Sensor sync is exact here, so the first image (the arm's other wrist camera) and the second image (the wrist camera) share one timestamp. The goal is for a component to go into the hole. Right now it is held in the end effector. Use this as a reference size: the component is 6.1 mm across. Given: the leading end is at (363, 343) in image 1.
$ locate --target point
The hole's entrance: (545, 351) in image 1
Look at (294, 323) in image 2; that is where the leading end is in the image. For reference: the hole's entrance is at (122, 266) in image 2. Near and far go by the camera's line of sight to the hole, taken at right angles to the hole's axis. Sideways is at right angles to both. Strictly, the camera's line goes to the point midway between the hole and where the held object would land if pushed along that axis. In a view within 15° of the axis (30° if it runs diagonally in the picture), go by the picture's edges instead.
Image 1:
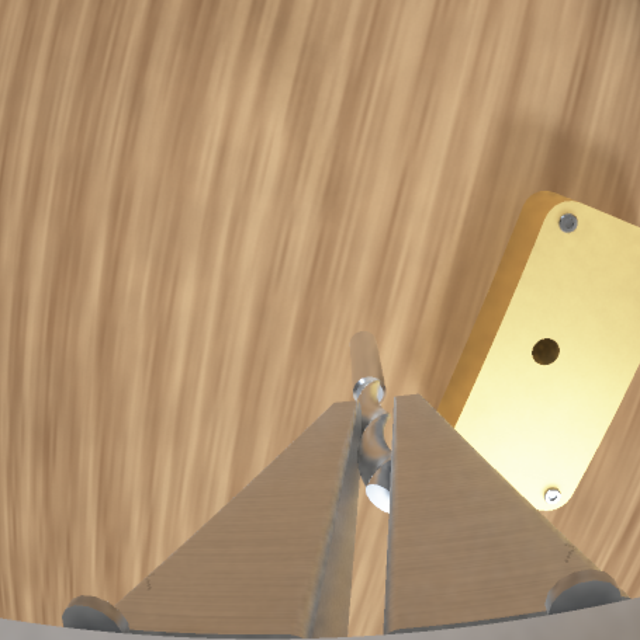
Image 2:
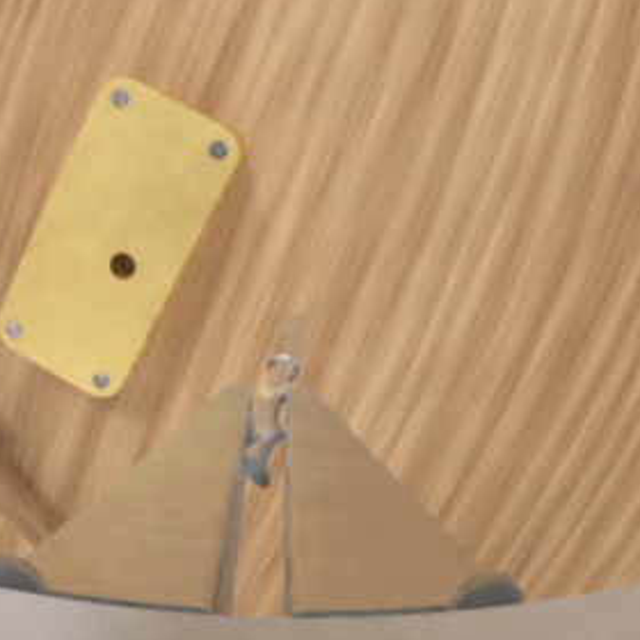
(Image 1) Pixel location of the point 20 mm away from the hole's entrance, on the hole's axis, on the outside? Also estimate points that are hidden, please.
(565, 382)

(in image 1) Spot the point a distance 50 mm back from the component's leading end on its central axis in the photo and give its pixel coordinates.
(376, 442)

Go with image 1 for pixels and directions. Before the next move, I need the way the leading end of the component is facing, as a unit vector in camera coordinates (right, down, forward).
[-0.07, -0.14, 0.99]

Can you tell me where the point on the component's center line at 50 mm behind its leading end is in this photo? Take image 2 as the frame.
(269, 417)

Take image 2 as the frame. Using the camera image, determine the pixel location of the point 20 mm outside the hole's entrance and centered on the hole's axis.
(99, 285)

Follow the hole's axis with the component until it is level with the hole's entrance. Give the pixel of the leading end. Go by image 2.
(293, 312)

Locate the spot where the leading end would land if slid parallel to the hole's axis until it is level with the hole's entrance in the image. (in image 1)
(365, 331)

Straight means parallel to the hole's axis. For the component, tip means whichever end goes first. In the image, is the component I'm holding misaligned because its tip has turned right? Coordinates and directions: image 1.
No

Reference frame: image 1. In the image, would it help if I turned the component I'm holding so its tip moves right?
Yes

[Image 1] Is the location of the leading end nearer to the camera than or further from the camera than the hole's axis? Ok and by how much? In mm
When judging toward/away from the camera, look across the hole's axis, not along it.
nearer, 17.5 mm

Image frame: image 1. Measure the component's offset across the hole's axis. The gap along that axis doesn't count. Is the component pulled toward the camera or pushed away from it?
pulled
